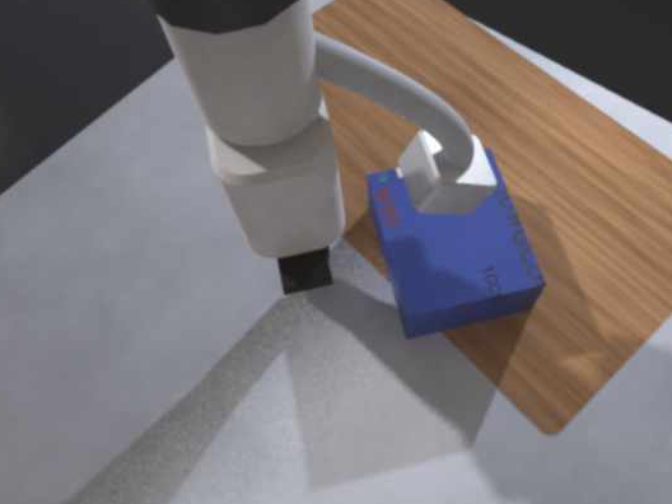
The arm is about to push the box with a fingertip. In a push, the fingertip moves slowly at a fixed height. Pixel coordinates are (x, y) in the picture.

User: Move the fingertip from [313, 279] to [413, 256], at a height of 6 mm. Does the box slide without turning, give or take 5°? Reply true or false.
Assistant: true
